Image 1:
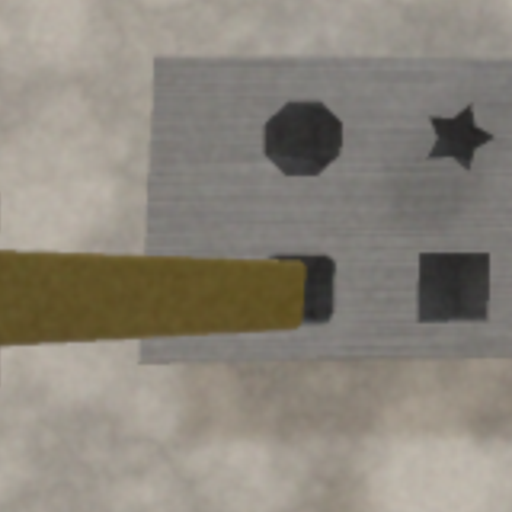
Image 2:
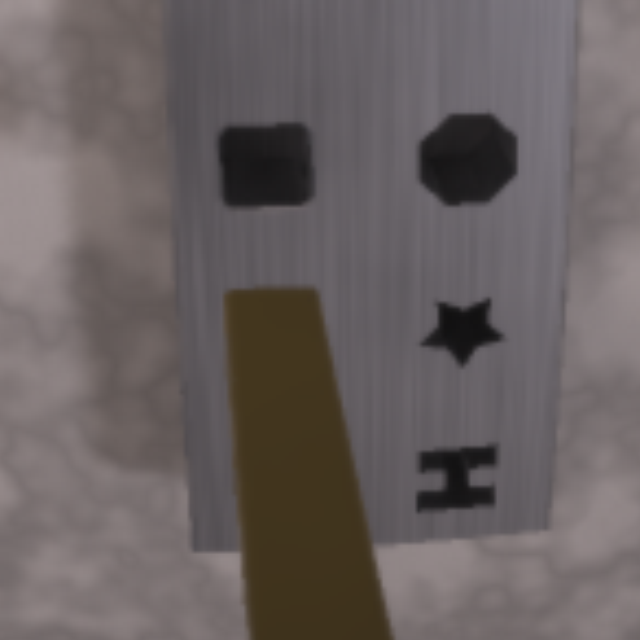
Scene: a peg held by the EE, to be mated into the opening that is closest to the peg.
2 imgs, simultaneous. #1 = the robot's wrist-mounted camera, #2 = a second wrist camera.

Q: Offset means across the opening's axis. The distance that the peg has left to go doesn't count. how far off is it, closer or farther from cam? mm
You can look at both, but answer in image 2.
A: farther, 8.1 mm

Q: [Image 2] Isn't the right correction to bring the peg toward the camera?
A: Yes

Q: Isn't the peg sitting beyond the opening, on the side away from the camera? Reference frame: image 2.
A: Yes
